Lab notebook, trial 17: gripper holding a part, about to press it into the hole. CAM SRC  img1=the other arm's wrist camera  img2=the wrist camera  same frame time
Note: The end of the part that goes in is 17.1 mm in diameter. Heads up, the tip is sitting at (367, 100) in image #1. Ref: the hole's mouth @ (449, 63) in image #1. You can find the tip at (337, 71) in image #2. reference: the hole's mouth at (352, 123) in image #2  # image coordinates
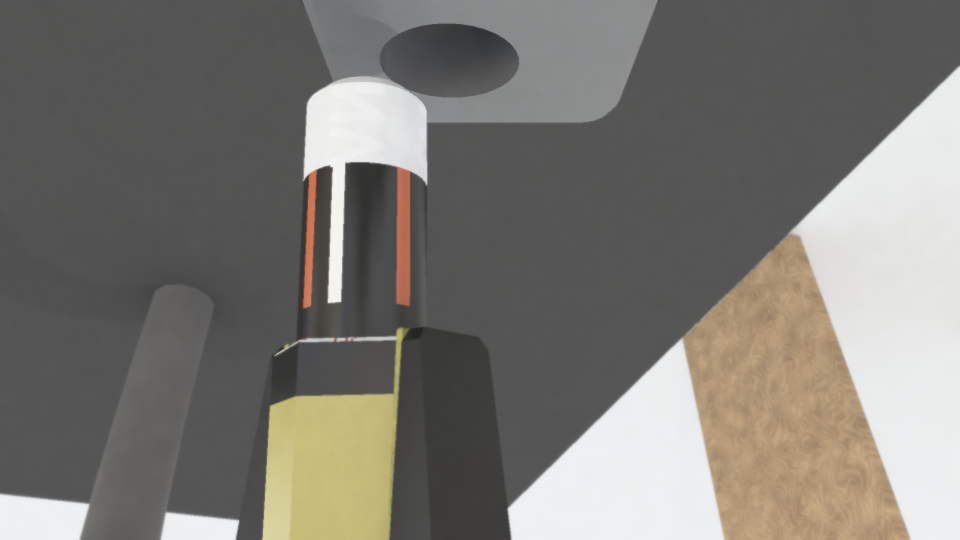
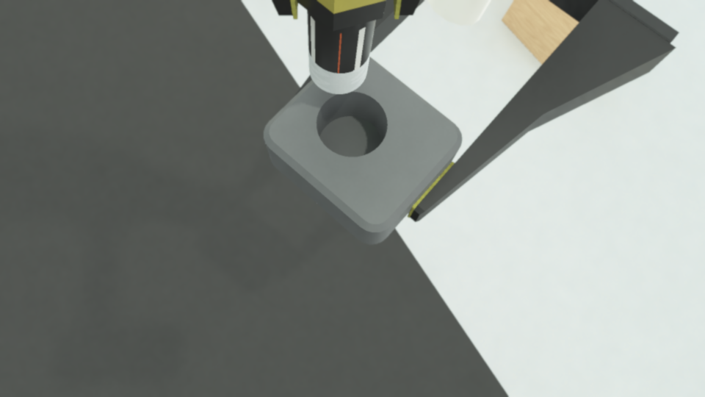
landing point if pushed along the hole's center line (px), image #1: (370, 41)
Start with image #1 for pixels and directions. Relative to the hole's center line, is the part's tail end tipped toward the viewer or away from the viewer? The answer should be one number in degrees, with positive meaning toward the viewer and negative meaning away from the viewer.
1
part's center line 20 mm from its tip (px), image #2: (340, 31)
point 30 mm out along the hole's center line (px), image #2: (355, 73)
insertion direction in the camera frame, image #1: [0.00, -0.97, 0.26]
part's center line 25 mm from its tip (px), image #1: (364, 265)
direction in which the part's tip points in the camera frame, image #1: [-0.02, -0.96, 0.27]
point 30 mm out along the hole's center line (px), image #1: (447, 247)
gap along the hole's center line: 10 mm
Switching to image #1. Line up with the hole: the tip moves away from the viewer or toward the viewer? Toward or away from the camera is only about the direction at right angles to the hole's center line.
away
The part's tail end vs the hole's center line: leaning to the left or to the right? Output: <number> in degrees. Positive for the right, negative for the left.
1
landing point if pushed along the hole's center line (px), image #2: (337, 87)
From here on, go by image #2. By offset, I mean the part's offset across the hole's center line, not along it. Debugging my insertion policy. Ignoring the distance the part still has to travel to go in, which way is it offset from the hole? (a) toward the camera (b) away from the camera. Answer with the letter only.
b
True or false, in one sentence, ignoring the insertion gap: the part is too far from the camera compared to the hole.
True, it is too far from the camera.
